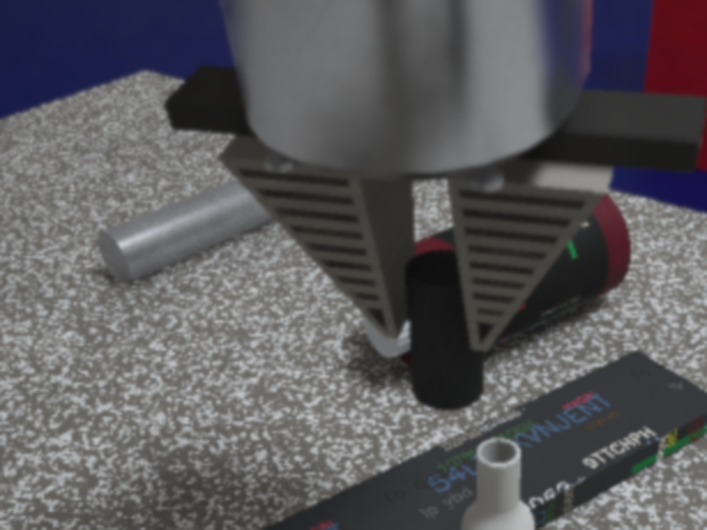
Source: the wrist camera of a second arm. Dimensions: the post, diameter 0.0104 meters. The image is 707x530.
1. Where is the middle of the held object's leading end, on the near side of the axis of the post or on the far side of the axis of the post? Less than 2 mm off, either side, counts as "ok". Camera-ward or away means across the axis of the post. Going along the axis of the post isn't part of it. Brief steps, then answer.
Bottom at [448, 389], post at [498, 451]
Gap along the axis ≈ 19.4 mm
Pushed straight on, it lands at [450, 456]
Its miss has a component of 3.7 px to the near side
Scale that way ≈ 2.72 px/mm
Offset = 3.7 / 2.72 = 1.4 mm
Answer: ok
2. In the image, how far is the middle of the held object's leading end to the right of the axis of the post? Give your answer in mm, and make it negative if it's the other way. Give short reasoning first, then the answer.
Bottom at [448, 389], post at [498, 451]
Gap along the axis ≈ 19.4 mm
Pushed straight on, it lands at [450, 456]
Its miss has a component of 48.1 px left
Scale that way ≈ 4.24 px/mm
Offset = 48.1 / 4.24 = 11.3 mm
Answer: -11.3
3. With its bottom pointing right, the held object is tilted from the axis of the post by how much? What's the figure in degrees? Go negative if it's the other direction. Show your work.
Bottom at [448, 389]
30 mm back along its center line: [443, 269]
If it were straight, that would be at [444, 269]
The difference has a component of 0.4 px left
At about 4.93 px/mm, that's 0.4 / 4.93 = 0.1 mm
Its top leans asin(0.1 / 30) = 0° that way
Answer: 0
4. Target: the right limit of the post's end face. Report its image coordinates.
[520, 451]
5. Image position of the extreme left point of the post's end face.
[476, 452]
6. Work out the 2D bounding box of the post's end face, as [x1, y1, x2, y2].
[476, 438, 520, 466]
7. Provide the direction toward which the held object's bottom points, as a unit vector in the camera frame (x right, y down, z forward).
[0.04, 0.79, 0.61]
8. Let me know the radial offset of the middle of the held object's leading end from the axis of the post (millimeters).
11.4 mm
